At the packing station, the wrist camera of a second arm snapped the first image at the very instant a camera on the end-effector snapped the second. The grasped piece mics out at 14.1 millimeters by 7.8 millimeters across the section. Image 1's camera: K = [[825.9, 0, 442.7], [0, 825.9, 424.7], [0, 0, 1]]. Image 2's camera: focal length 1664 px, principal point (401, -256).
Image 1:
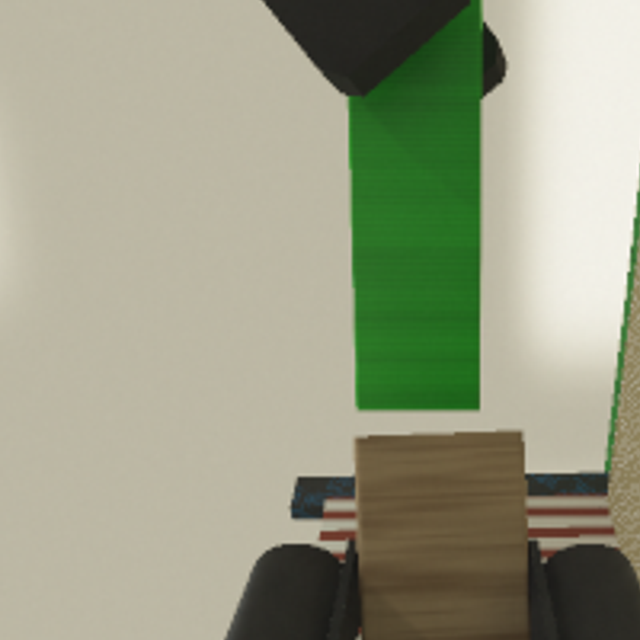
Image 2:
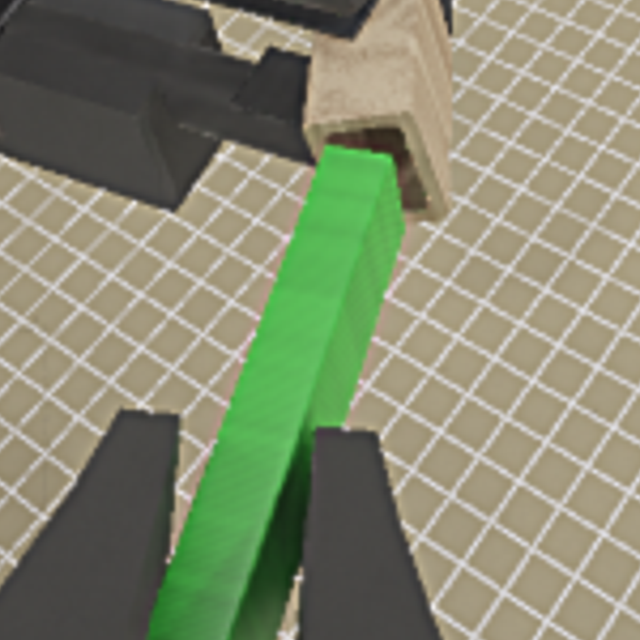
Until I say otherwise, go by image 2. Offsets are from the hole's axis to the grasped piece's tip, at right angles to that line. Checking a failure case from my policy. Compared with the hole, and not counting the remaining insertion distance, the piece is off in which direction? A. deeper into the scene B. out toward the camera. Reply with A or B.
B
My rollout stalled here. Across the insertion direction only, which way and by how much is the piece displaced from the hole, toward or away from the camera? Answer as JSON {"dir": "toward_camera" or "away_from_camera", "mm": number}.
{"dir": "toward_camera", "mm": 1.4}
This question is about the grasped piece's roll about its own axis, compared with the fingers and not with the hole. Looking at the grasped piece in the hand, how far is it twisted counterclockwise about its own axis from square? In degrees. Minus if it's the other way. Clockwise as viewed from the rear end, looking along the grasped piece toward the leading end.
12
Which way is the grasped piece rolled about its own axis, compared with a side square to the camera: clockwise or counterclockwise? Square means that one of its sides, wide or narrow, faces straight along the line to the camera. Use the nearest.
counterclockwise
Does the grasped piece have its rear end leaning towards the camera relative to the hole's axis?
no
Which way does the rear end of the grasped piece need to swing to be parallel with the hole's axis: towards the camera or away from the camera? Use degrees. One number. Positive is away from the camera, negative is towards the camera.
-5
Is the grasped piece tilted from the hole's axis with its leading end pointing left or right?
right
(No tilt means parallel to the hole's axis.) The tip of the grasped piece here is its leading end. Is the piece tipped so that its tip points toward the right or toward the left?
Its tip points toward the right.
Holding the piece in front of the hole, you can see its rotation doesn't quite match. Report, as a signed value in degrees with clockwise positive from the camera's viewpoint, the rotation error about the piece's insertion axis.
+8 degrees
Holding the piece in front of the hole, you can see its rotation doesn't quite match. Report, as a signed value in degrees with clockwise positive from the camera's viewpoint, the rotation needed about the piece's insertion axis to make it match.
-8 degrees
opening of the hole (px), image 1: (435, 434)
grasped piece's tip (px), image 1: (420, 404)
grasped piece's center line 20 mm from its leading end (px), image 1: (418, 229)
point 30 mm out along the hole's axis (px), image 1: (425, 182)
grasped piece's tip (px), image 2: (365, 189)
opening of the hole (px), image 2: (378, 173)
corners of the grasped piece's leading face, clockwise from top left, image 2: (323, 145), (391, 155), (406, 232), (341, 221)
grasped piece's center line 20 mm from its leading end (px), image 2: (311, 348)
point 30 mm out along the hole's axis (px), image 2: (363, 413)
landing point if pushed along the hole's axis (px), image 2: (367, 164)
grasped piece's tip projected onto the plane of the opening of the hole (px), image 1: (421, 434)
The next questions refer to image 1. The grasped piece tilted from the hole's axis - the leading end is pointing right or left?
left
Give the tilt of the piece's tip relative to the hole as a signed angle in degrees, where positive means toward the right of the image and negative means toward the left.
-2°
